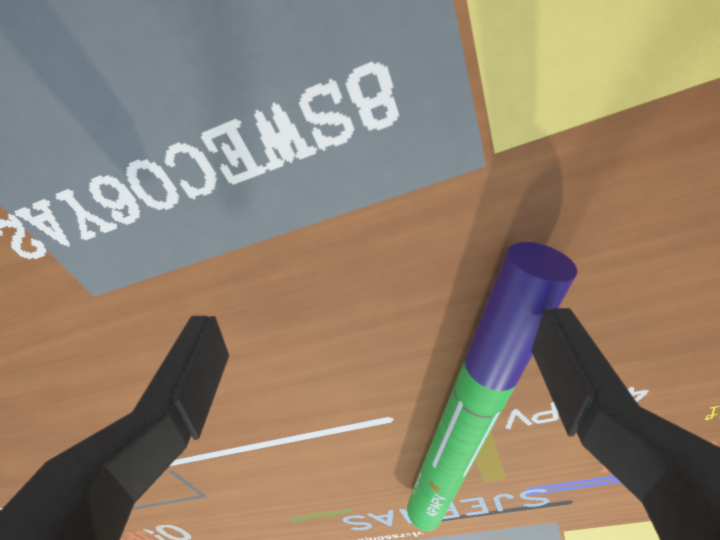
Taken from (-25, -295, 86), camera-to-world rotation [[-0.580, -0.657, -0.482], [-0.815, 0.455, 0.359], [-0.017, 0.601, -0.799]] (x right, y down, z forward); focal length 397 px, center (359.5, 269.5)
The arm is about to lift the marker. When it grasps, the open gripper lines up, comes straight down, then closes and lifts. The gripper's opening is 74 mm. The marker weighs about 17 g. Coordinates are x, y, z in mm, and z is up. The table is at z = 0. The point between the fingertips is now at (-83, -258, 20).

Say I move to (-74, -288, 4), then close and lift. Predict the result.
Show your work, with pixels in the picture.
Open fingertips: (306, 214) and (630, 204)
Their height above the table: 4 mm
Way in: clear.
Between the pads: nothing. They close 4 mm to the side of it.
Answer: The fingers miss it, and close on air.
